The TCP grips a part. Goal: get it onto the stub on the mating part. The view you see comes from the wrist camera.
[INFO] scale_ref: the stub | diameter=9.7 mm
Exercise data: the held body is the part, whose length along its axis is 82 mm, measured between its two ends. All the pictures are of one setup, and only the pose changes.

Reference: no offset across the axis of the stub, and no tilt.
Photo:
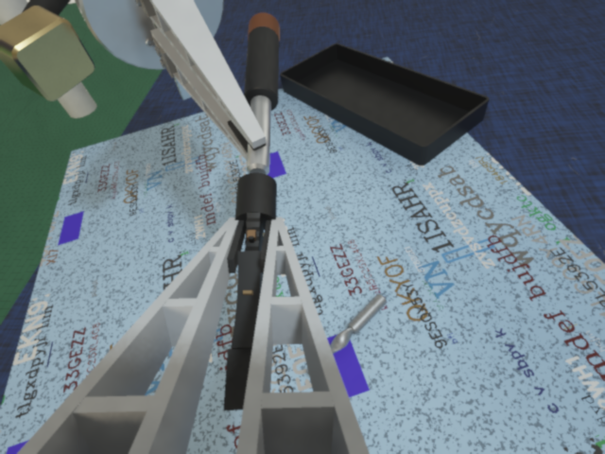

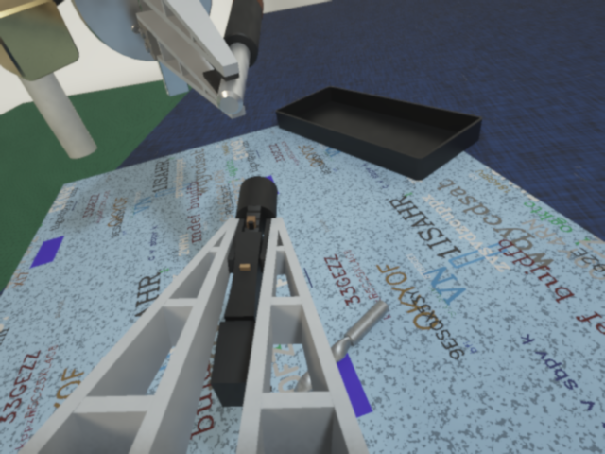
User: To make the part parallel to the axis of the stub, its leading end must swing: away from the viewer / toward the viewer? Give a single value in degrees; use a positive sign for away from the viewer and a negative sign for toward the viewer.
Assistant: -5.3

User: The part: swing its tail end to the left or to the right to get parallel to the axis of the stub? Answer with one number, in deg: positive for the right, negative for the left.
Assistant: +1.3

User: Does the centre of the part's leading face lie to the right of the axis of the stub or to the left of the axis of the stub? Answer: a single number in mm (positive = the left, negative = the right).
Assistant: -15.5
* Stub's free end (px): (229, 105)

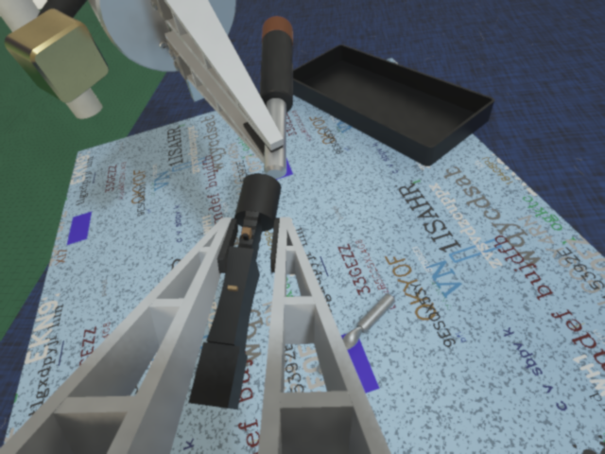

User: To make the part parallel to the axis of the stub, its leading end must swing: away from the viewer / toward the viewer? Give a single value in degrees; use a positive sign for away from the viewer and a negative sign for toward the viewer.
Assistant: -2.3

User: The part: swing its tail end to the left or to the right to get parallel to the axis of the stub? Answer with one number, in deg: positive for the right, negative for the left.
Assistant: +8.1

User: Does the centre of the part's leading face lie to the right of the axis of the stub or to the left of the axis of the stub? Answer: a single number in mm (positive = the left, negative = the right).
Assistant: +5.1
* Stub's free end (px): (275, 174)

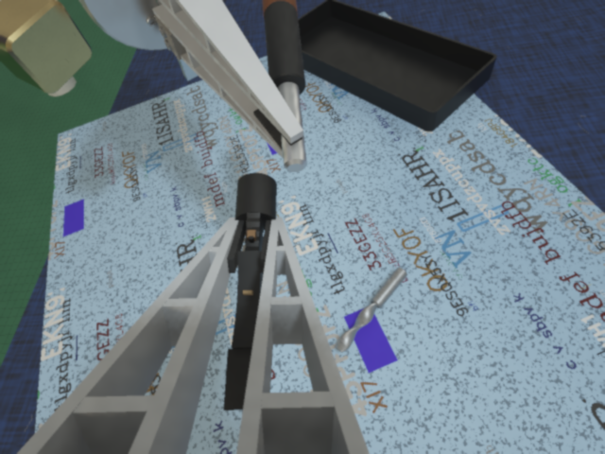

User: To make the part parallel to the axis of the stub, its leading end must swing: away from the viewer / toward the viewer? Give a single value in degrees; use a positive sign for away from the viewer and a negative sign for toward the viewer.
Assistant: -6.4

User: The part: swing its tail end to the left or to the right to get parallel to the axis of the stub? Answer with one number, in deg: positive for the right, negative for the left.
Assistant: +4.4

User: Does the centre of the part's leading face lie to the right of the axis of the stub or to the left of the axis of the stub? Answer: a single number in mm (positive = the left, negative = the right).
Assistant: +16.1
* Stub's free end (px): (295, 168)

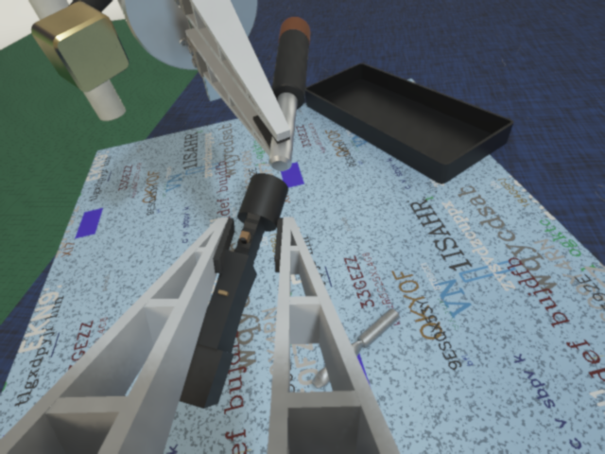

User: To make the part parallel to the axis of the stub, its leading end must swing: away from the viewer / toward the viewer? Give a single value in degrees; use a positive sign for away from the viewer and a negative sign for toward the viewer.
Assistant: +7.8

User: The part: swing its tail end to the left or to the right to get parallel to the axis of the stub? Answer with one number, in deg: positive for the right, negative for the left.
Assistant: +10.4

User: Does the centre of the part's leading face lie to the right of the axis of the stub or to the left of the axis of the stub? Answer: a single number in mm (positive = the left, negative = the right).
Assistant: +3.0
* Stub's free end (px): (279, 166)

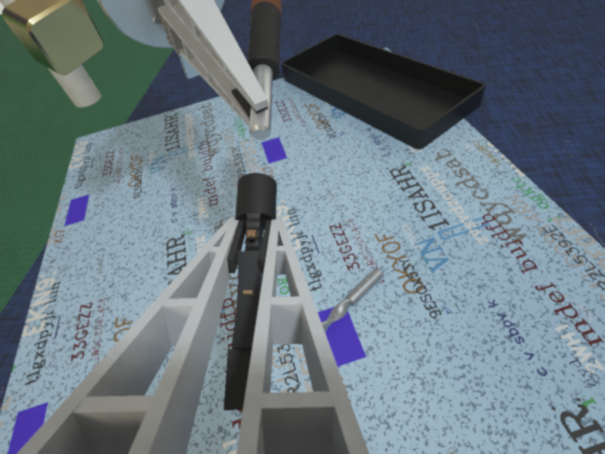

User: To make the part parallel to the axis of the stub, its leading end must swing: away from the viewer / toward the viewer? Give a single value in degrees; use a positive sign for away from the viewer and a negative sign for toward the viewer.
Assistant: 0.0

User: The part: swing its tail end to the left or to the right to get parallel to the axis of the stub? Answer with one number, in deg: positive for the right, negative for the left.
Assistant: -0.3

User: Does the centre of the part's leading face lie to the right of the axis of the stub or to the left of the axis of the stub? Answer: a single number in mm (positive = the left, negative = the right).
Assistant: +0.1
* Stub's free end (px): (260, 134)

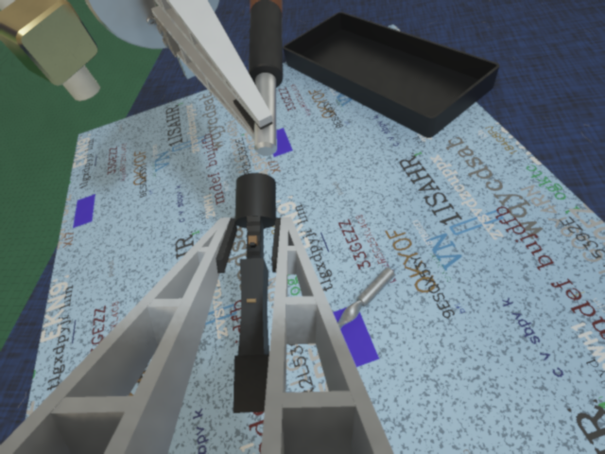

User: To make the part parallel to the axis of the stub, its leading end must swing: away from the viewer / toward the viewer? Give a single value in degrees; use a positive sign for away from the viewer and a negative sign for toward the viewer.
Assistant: +3.5

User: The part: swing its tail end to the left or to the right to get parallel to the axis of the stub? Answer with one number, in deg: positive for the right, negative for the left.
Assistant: -0.5

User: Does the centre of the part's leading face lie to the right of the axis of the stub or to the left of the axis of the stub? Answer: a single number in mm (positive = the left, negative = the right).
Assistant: +3.8
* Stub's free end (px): (265, 151)
